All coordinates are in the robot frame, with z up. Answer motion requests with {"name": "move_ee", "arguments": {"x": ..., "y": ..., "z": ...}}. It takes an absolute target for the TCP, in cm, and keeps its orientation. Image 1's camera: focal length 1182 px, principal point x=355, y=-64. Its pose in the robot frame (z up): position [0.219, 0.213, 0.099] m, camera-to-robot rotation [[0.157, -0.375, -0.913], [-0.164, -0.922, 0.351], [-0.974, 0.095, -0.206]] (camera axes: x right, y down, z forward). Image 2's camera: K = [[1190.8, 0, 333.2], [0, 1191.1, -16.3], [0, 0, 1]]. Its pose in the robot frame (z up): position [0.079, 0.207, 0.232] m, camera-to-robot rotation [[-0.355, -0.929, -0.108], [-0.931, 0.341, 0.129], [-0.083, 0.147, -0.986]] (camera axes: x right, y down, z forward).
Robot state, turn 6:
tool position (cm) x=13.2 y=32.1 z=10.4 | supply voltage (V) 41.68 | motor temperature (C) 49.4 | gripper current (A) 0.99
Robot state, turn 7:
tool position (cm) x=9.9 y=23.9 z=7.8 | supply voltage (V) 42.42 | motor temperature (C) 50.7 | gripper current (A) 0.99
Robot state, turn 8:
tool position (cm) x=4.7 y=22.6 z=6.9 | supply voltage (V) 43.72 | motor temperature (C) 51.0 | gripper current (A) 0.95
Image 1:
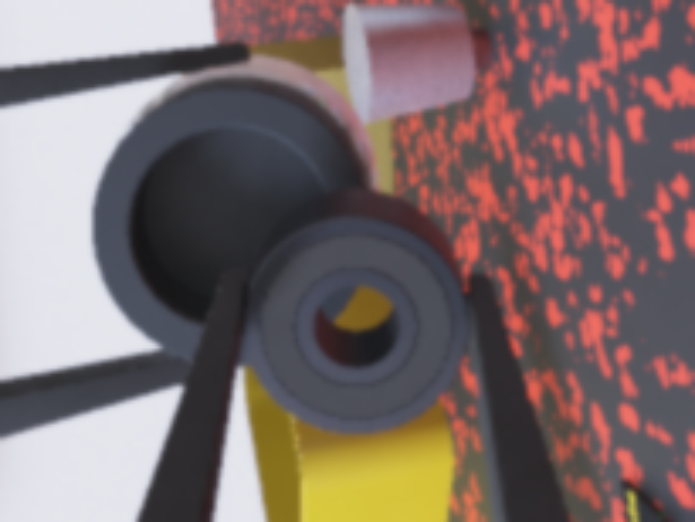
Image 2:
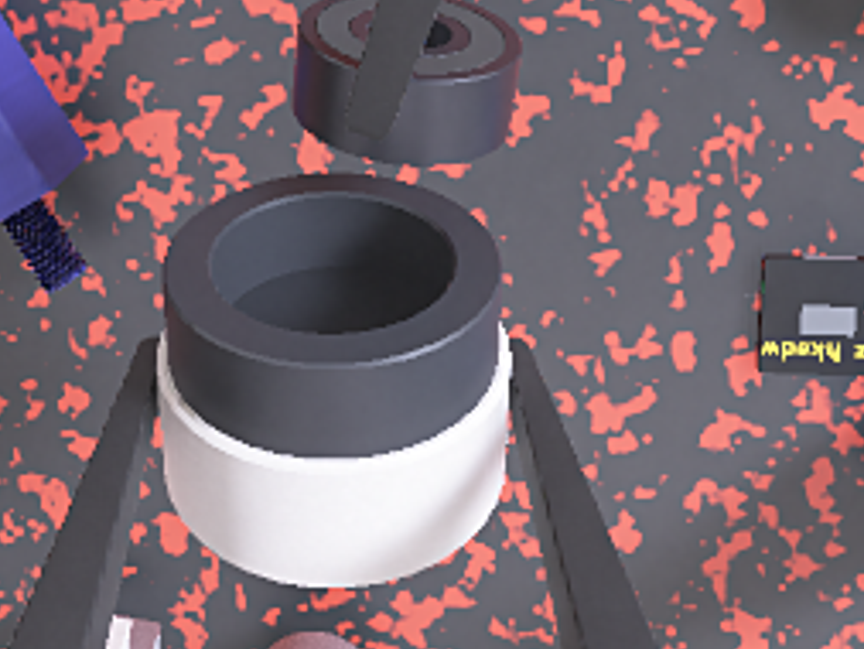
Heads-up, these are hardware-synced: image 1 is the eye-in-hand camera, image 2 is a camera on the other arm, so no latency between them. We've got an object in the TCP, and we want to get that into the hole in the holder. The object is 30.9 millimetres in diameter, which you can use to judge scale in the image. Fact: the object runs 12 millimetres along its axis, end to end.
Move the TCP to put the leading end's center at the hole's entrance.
{"name": "move_ee", "arguments": {"x": 3.5, "y": 23.9, "z": 8.5}}
